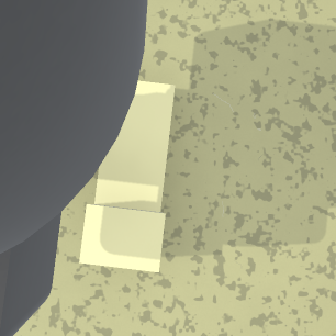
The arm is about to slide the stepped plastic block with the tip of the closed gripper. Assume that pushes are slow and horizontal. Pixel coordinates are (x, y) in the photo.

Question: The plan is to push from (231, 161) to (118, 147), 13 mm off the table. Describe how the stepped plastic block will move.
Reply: It slides, and turns counterclockwise by about 45° (seen from above).
